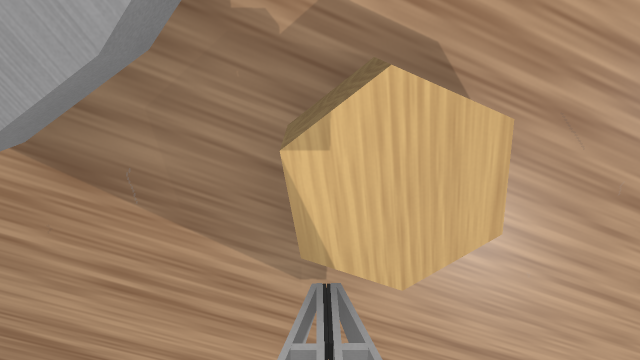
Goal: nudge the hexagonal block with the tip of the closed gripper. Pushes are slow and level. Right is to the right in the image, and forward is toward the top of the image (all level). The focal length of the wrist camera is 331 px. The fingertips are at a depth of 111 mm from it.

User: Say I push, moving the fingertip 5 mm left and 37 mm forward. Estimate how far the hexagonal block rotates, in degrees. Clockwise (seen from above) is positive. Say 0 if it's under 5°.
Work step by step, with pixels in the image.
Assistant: The push goes from (326, 294) to (310, 195).
In the image, it goes mostly up.
The center of mass is at (388, 176). Projected to the push's height, it's at (386, 172).
The push's line passes left of the center of mass.
Pushing up, left of the center of mass, turns it clockwise.
Answer: 25
